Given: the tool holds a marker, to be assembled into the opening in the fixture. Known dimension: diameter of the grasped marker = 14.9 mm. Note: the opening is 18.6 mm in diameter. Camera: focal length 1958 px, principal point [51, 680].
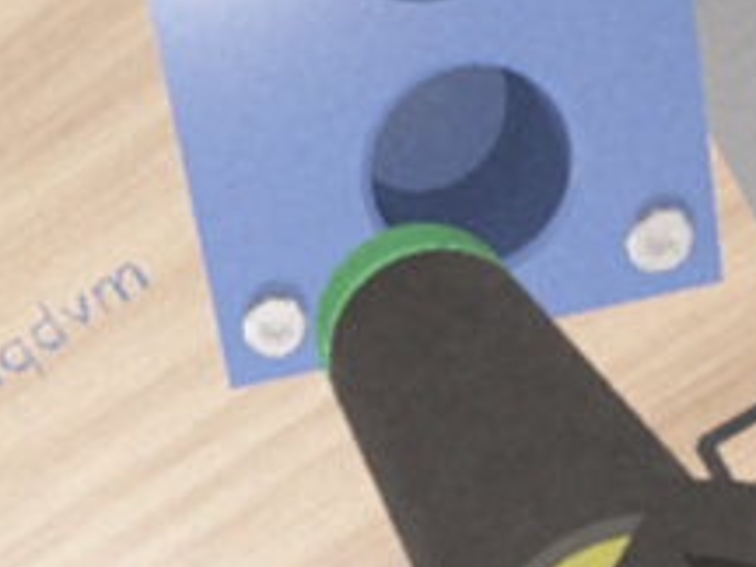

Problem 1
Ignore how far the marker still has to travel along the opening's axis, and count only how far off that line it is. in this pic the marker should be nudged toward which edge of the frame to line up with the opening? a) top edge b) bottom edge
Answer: a
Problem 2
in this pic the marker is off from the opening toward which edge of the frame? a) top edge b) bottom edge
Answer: b
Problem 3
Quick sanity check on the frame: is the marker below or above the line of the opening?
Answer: Below
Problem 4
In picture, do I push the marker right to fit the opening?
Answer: Yes
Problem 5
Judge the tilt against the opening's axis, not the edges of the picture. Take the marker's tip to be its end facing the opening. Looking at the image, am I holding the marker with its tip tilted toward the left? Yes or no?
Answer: Yes
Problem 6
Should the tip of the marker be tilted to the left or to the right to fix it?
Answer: The tip should be tilted to the right.
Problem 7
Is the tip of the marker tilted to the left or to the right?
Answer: The tip is tilted to the left.
